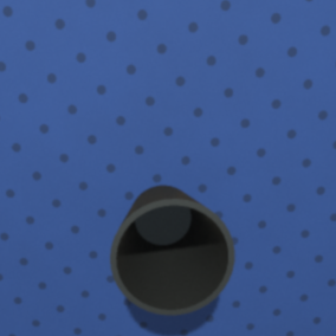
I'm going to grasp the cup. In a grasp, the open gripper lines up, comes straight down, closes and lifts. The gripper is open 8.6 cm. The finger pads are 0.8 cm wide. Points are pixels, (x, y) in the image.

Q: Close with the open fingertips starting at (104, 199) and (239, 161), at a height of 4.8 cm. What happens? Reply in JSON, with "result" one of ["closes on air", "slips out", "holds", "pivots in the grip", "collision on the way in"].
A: {"result": "slips out"}
